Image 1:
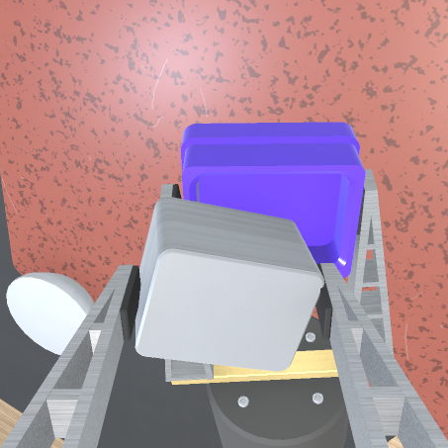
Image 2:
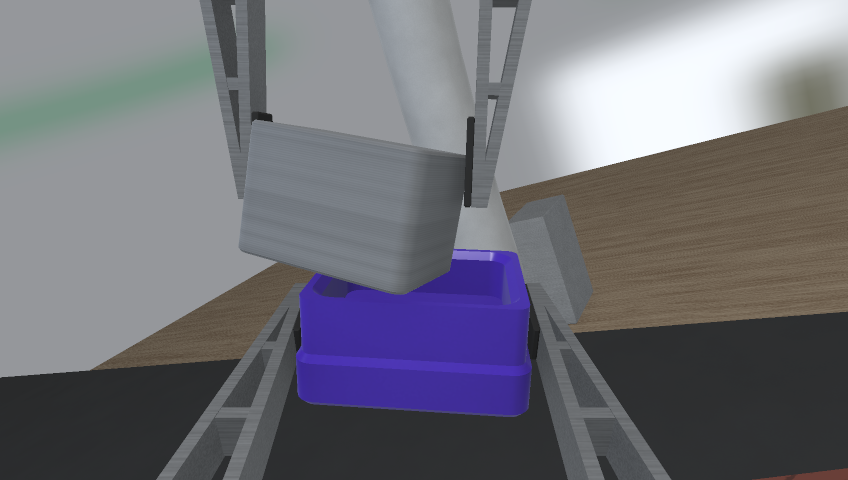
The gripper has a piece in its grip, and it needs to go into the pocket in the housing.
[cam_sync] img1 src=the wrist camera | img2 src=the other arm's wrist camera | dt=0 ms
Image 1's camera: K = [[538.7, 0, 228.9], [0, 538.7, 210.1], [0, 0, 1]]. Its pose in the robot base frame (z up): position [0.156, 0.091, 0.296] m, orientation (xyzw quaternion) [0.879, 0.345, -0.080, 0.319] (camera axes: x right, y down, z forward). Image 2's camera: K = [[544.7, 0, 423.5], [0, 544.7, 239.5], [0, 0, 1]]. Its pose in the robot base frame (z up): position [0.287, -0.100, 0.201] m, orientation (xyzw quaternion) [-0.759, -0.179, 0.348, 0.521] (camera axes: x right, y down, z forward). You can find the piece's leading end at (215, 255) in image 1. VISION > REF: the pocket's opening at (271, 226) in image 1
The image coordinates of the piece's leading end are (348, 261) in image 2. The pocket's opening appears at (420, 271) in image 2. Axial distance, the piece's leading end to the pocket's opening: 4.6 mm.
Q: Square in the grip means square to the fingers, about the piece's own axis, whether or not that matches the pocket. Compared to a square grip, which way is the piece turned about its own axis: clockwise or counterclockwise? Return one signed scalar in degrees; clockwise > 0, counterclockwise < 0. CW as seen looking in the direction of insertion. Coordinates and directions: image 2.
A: 16
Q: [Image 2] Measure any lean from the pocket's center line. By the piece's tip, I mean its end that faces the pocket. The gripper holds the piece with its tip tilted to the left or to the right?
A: The tip is tilted to the left.
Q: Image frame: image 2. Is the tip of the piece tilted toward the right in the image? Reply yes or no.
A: no
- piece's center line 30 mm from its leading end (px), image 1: (229, 315)
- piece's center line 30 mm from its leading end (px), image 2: (366, 141)
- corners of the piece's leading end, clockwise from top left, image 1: (159, 195), (296, 221), (264, 306), (136, 287)
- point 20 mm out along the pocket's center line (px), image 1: (276, 268)
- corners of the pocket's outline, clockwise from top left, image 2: (349, 248), (504, 254), (513, 302), (316, 293)
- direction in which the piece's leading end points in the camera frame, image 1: [-0.14, -0.45, 0.88]
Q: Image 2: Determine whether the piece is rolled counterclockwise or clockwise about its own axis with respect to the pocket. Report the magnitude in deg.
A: clockwise, 17°
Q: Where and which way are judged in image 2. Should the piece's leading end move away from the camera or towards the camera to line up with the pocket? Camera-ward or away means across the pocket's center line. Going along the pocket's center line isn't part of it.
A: away
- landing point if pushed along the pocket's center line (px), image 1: (216, 246)
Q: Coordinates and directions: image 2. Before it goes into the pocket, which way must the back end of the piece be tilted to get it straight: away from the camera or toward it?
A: The back end must be tilted 5° toward the camera.
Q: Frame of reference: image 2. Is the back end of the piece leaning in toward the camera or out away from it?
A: away
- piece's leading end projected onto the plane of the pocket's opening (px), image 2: (349, 278)
